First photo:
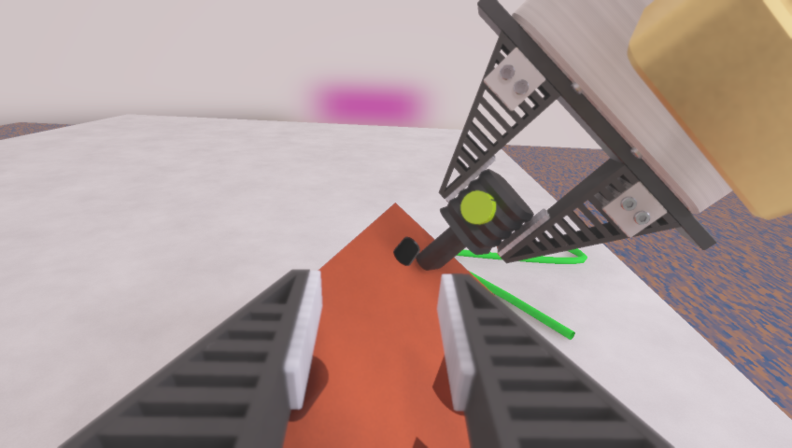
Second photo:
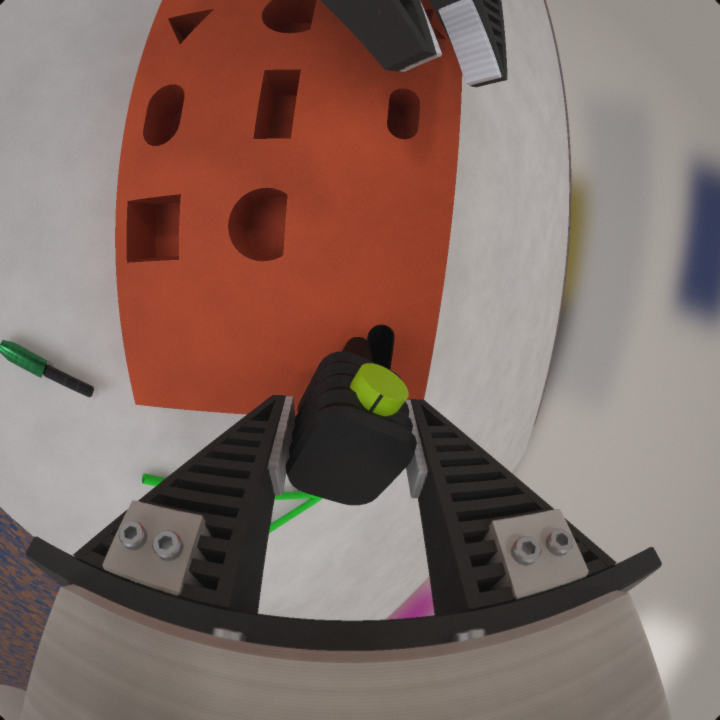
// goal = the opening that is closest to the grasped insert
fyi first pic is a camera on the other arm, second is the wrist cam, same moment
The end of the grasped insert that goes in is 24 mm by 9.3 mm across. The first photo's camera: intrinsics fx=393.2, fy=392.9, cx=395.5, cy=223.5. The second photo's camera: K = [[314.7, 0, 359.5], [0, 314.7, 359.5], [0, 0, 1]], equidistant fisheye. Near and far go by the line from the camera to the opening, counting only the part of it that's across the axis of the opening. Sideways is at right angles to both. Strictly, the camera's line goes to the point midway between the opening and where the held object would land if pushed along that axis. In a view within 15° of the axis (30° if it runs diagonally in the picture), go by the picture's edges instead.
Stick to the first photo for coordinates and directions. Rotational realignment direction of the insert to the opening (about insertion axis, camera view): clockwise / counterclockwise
counterclockwise
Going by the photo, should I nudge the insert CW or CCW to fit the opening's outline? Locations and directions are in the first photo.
Nudge it 22° CCW.
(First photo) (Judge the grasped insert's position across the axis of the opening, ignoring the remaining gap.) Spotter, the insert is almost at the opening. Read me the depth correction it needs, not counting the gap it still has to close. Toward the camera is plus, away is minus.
+3.4 mm
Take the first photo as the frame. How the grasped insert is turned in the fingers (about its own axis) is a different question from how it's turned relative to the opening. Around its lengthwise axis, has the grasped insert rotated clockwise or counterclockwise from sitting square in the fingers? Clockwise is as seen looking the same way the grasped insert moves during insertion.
clockwise
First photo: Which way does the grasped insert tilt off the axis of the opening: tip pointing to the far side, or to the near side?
near side
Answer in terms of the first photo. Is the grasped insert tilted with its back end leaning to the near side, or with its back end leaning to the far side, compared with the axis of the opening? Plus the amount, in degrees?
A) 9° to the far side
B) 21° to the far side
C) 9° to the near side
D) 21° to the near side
A
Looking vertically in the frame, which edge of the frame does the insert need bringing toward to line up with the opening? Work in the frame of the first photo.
The top edge
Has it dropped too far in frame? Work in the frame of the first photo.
Yes
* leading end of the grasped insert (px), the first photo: x=428, y=262
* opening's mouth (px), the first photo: x=407, y=250
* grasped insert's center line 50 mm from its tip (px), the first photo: x=506, y=196
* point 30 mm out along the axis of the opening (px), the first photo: x=446, y=211
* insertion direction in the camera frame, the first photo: [-0.59, 0.64, 0.49]
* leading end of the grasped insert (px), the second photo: x=348, y=361
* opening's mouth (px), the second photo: x=379, y=355
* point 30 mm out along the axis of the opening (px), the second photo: x=394, y=390
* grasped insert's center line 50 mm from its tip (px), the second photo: x=348, y=460
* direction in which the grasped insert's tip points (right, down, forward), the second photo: [-0.03, -0.50, 0.87]
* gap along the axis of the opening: 2.0 mm
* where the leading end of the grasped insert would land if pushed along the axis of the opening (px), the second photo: x=348, y=359
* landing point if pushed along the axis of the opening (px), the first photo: x=425, y=264
